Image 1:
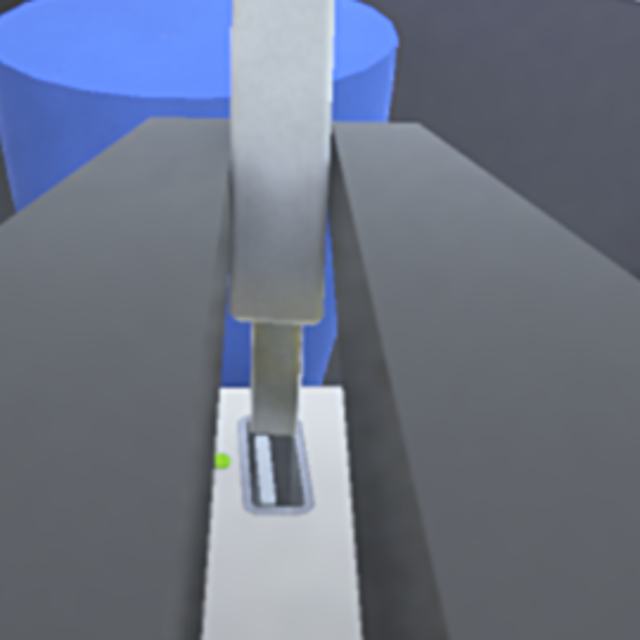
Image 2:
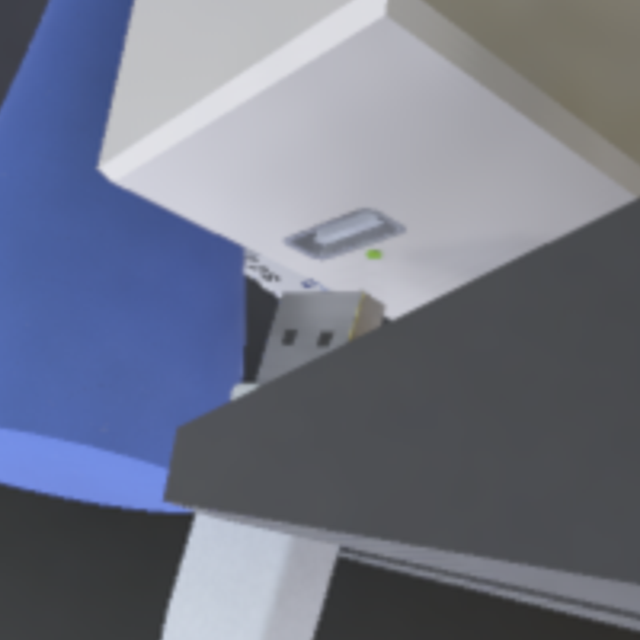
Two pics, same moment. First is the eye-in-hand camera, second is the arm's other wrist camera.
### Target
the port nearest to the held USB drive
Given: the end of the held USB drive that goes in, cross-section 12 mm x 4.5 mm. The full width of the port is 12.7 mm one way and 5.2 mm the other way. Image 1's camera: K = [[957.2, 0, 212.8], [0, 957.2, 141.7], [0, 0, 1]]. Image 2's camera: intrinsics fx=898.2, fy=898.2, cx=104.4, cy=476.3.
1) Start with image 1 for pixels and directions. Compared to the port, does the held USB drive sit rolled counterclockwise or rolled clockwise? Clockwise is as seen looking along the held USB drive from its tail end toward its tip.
clockwise
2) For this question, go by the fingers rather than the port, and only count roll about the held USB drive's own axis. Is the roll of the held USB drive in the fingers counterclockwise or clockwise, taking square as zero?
clockwise
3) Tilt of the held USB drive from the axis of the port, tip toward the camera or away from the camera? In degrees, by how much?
toward, 9.1°
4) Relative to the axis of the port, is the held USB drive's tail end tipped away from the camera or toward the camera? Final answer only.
away
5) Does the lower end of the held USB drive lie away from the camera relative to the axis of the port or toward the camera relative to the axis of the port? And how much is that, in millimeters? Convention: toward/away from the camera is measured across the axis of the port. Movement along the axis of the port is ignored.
0 mm
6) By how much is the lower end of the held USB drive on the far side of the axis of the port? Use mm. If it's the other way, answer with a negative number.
0
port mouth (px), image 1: x=273, y=461
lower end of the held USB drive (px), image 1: x=277, y=403
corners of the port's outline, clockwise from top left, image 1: x=245, y=421, x=292, y=420, x=306, y=507, x=252, y=508
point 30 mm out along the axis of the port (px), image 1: x=282, y=201
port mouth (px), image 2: x=342, y=235
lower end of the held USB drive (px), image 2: x=333, y=297
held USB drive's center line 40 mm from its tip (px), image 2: x=234, y=633
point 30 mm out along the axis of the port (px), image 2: x=299, y=486
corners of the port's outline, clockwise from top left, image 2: x=288, y=241, x=368, y=210, x=400, y=229, x=319, y=257
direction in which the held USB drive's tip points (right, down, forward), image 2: [0.28, -0.96, 0.02]
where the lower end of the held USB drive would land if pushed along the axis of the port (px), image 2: x=343, y=234
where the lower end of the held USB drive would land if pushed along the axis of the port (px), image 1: x=275, y=464
